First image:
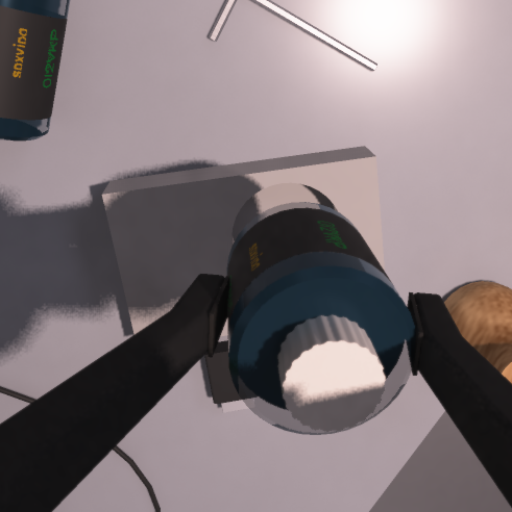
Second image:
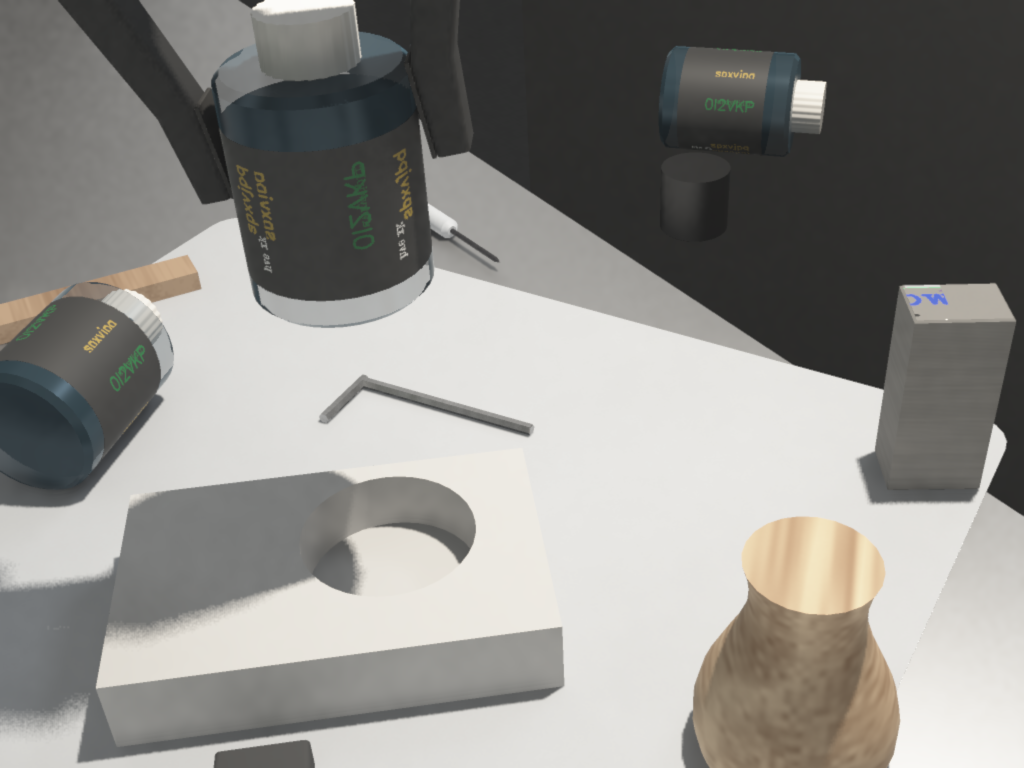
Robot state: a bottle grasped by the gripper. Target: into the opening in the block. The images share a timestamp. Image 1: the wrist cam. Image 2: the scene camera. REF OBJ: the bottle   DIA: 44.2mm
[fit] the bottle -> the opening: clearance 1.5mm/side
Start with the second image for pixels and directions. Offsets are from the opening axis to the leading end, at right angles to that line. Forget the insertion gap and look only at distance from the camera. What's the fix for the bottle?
Move it toward the camera.
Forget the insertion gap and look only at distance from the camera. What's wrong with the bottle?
Too far from the camera.
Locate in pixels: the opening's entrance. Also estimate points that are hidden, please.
(387, 533)
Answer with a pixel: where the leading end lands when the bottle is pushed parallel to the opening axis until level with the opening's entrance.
(376, 498)
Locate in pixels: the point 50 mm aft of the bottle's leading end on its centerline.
(315, 88)
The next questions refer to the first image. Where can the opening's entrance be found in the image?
(288, 236)
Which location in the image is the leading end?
(298, 268)
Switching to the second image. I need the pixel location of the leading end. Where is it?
(344, 283)
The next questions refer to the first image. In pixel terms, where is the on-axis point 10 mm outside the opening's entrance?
(290, 245)
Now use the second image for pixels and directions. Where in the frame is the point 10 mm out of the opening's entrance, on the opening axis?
(383, 504)
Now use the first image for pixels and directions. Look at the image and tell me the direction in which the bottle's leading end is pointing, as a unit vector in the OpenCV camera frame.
[-0.14, -0.31, 0.94]
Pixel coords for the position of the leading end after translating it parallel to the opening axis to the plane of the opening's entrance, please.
(278, 204)
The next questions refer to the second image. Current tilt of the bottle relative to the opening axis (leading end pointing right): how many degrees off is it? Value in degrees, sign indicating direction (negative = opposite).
0
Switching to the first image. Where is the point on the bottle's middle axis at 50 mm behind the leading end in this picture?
(321, 345)
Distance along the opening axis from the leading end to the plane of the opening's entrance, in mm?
69 mm
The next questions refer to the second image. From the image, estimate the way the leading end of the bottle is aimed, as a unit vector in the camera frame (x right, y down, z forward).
[0.05, 0.82, 0.57]
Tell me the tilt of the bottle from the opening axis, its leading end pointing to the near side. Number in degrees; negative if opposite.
1
